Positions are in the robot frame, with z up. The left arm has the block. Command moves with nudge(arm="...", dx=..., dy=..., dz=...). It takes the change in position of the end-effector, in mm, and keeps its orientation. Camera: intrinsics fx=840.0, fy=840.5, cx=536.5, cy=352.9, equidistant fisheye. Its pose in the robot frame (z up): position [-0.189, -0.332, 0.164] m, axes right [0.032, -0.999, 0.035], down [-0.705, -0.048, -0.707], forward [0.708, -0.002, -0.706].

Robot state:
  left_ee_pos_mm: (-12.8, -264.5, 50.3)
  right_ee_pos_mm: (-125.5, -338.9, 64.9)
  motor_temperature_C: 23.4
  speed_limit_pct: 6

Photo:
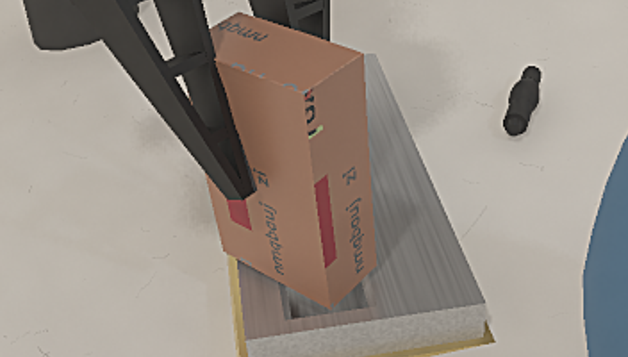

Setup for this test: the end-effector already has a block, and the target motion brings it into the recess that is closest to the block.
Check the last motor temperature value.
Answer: 23.4 C
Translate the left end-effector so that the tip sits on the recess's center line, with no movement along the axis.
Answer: nudge(arm="left", dx=2.8, dy=-5.4, dz=-0.4)
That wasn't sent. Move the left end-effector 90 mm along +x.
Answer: nudge(arm="left", dx=90.0, dy=0.0, dz=0.0)
